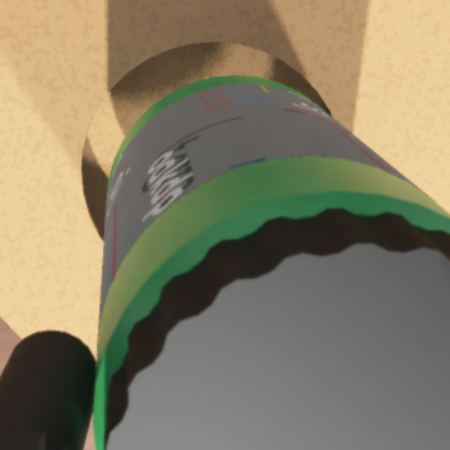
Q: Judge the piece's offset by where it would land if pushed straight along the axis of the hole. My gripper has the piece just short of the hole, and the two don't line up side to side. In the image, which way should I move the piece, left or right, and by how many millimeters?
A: Left, 4.0 mm
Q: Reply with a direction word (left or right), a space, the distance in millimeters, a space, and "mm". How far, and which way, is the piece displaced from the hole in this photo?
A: right 4.0 mm
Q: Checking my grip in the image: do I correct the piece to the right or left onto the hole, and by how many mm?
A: Left, 4.0 mm
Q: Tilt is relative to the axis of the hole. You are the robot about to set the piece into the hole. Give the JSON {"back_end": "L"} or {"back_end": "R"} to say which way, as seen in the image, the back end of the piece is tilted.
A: {"back_end": "R"}
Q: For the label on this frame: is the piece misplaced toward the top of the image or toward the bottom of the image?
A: Bottom
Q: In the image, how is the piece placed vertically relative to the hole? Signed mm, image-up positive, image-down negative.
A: -3.0 mm
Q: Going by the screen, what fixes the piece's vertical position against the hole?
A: Bring it higher
